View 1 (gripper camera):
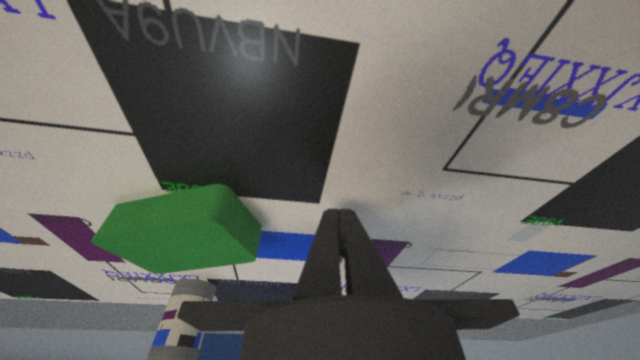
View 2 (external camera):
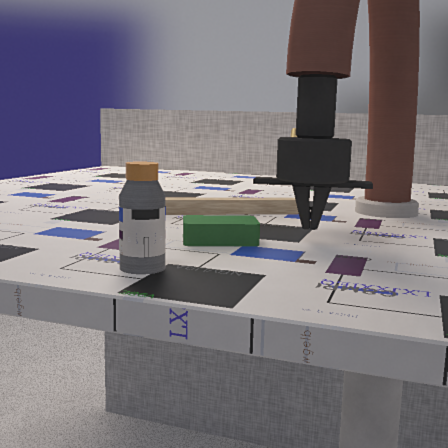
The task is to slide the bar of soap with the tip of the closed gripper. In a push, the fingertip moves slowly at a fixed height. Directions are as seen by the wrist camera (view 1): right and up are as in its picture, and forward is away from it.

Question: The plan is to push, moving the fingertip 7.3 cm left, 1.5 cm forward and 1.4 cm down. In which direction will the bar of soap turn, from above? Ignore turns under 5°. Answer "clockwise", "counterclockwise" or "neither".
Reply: neither

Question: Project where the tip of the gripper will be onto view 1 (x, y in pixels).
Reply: (217, 232)

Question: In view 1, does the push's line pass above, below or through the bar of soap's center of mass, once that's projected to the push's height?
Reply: Through it

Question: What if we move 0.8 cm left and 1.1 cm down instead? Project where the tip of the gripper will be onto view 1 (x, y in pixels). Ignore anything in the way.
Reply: (323, 232)

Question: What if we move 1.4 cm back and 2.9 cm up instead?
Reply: (340, 158)
